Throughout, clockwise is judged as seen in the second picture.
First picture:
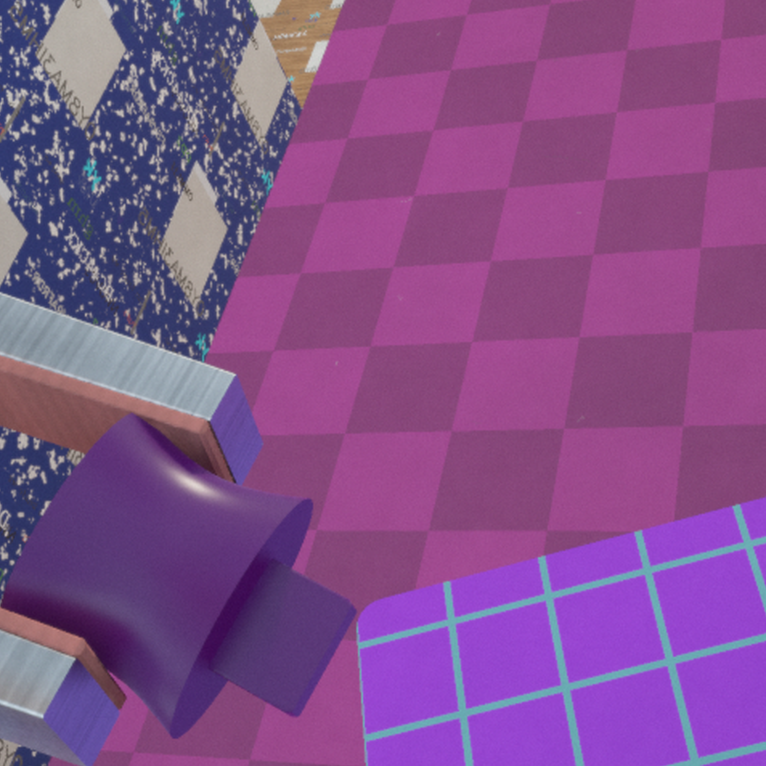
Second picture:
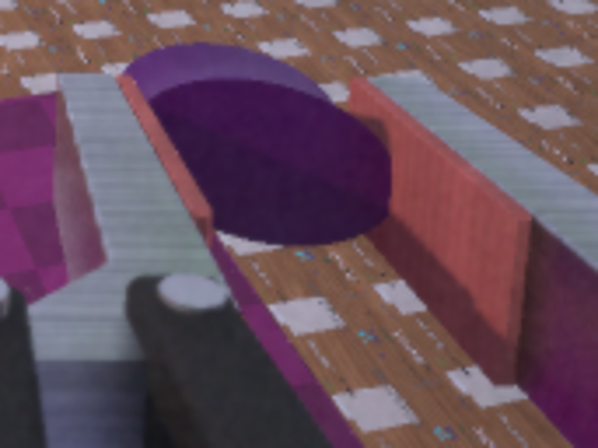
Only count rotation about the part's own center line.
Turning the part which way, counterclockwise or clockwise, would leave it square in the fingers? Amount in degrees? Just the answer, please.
Counterclockwise, 12°
